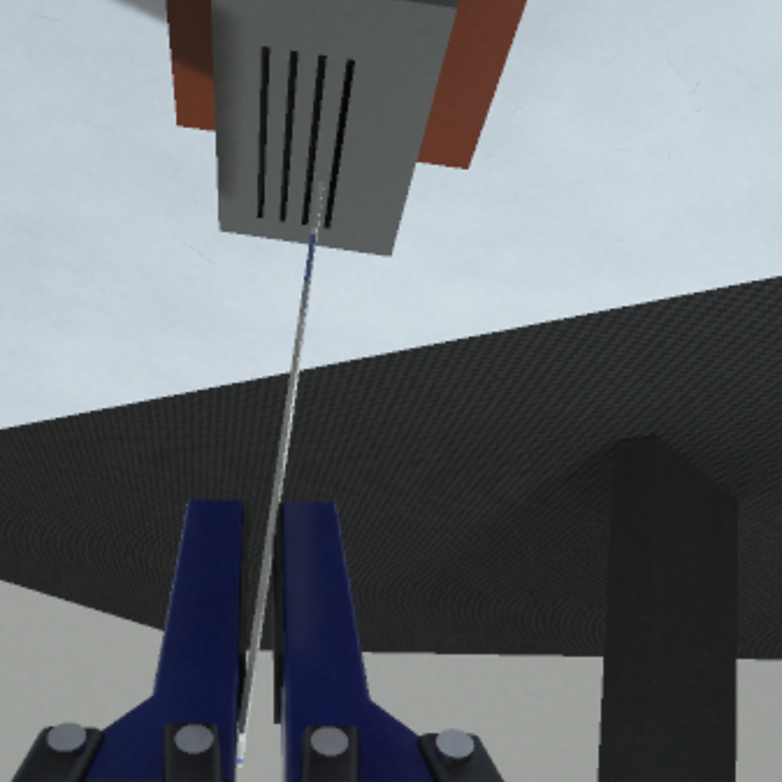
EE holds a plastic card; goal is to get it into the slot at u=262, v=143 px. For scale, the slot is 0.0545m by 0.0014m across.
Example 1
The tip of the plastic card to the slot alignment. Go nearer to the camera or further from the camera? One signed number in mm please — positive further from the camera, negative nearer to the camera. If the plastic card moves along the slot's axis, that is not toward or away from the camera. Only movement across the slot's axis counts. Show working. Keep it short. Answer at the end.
Tip at (311, 264), slot at (262, 143)
Gap along the axis ≈ 21.2 mm
Pushed straight in, it lands at (326, 164)
Its miss has a component of 10.2 px further from the camera
Scale that way ≈ 3.03 px/mm
Offset = 10.2 / 3.03 = 3.4 mm
Answer: -3.4
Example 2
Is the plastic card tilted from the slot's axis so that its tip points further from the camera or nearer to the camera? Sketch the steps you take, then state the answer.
If it were straight, the plastic card would be seen about 62° from end-on
It's seen about 60° from end-on
Its back end leans 62 - 60 = 2° nearer to the camera, so its tip points further from the camera
Answer: Further
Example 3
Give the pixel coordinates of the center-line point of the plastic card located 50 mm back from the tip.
(272, 528)
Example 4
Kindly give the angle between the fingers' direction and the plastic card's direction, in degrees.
39°
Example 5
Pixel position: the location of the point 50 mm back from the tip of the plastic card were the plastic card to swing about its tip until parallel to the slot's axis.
(268, 529)
